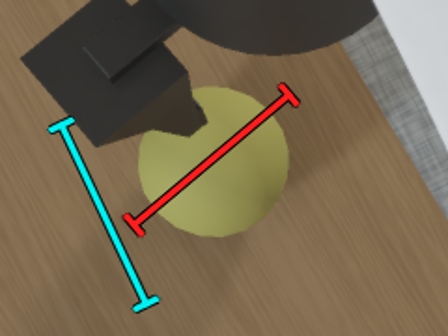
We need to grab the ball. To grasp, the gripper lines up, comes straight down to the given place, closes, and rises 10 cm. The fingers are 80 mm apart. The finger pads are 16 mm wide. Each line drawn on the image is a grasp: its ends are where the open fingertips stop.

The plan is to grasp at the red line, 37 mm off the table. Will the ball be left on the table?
No.
